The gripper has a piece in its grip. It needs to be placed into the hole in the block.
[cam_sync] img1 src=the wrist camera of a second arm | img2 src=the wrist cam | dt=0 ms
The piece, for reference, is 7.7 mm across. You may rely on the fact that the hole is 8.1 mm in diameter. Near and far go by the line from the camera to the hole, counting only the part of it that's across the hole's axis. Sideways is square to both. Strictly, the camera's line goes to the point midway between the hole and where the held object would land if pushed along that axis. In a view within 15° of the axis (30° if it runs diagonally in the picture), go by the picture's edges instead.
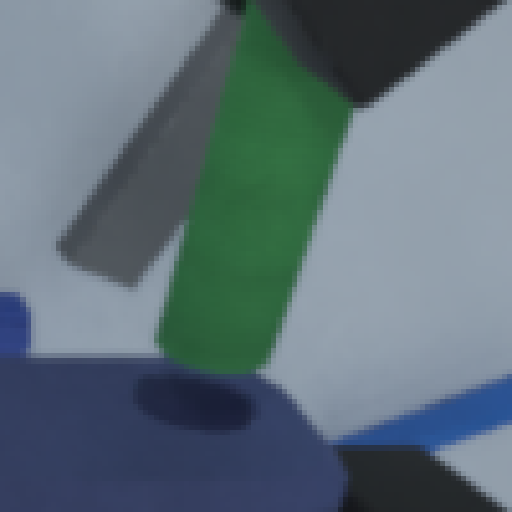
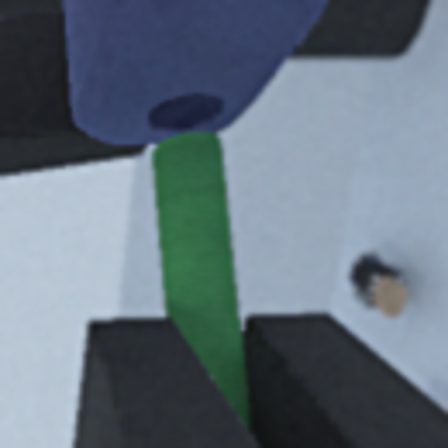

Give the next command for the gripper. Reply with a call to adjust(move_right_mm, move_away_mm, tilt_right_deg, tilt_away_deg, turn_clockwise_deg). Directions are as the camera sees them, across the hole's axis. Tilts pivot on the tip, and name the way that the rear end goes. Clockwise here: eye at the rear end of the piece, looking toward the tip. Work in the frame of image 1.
adjust(-0.1, 0.1, 0, 0, 0)
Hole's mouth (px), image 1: [194, 400]
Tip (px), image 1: [212, 347]
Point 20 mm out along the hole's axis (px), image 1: [280, 121]
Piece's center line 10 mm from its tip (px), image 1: [254, 208]
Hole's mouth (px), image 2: [184, 114]
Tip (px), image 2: [186, 148]
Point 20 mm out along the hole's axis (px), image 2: [200, 278]
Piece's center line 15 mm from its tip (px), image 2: [198, 273]
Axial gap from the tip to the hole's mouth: 4 mm
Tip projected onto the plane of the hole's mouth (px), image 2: [183, 114]
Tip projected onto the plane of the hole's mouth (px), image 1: [195, 401]
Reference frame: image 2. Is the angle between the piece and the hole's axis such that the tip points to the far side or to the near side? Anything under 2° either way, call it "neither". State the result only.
neither
